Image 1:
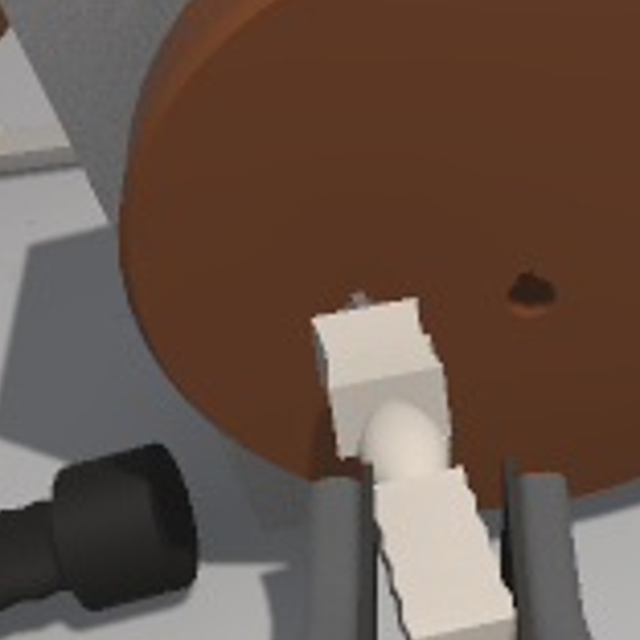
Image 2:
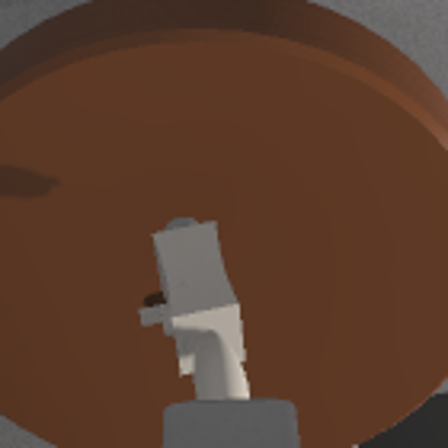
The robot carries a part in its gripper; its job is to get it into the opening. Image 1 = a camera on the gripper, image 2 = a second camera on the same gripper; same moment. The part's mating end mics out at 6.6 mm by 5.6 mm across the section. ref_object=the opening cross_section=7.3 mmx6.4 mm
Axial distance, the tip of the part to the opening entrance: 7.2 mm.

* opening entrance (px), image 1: (531, 297)
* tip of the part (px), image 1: (361, 318)
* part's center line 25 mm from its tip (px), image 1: (397, 432)
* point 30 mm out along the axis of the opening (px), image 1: (565, 473)
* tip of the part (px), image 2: (181, 230)
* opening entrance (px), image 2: (161, 306)
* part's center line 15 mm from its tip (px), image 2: (201, 306)
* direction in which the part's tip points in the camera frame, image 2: [-0.22, -0.69, 0.70]
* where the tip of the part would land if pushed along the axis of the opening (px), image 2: (183, 200)
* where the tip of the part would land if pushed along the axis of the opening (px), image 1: (358, 280)
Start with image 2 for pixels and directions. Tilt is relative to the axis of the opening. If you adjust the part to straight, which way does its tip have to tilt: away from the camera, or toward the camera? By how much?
Away from the camera, 6 degrees
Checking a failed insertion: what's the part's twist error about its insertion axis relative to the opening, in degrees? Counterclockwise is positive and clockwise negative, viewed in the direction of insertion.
-10°
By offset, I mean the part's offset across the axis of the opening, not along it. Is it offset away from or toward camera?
Toward
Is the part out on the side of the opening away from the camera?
No
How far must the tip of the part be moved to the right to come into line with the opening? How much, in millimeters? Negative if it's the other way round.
-2.3
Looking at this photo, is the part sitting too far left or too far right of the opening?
It's sitting too far right.
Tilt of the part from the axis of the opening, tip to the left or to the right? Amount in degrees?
13° left
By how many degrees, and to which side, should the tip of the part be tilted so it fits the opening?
13° to the right
